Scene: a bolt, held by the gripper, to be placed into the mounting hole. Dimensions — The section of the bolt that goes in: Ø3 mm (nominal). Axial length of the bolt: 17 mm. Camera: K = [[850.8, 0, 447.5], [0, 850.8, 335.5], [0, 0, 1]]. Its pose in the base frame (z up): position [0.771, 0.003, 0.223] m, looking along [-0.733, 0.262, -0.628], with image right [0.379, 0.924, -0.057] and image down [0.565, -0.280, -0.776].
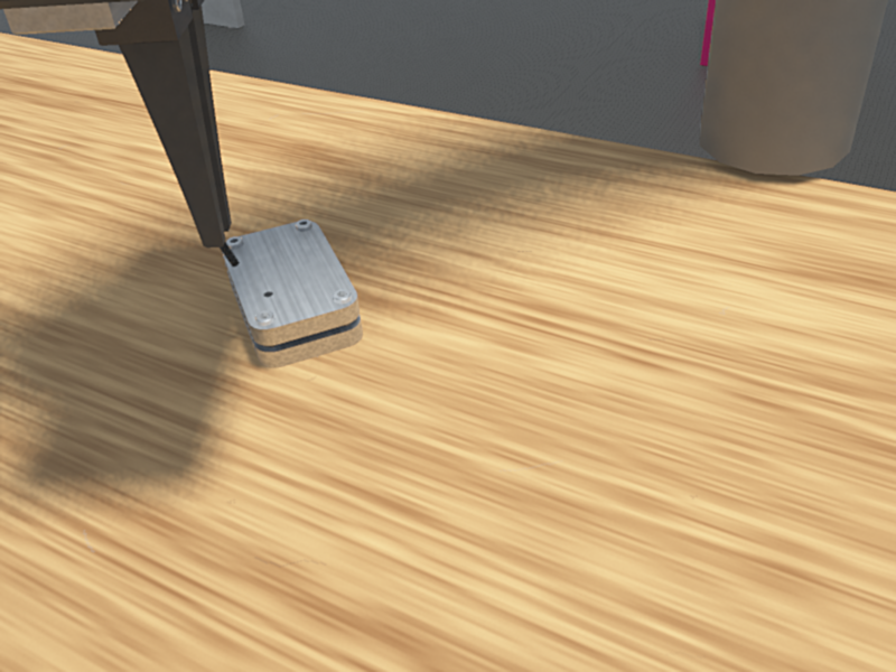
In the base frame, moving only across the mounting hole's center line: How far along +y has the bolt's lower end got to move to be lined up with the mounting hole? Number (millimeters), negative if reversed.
8.2
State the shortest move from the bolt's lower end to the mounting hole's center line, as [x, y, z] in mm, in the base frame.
[2.5, 8.2, 0.0]
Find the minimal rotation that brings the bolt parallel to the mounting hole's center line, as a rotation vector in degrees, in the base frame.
[-17, 0, 0]
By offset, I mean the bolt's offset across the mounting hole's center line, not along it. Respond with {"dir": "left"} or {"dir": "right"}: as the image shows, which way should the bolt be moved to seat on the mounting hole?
{"dir": "right"}
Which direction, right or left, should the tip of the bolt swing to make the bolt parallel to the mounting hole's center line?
Left
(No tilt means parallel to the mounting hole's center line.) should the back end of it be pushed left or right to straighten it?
right
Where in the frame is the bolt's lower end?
(235, 264)
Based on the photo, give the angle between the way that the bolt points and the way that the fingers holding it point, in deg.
17°
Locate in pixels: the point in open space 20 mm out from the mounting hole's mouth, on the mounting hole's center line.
(257, 246)
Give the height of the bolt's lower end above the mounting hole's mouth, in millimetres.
13.8 mm
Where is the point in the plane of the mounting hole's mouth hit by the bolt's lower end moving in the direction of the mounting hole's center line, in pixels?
(244, 296)
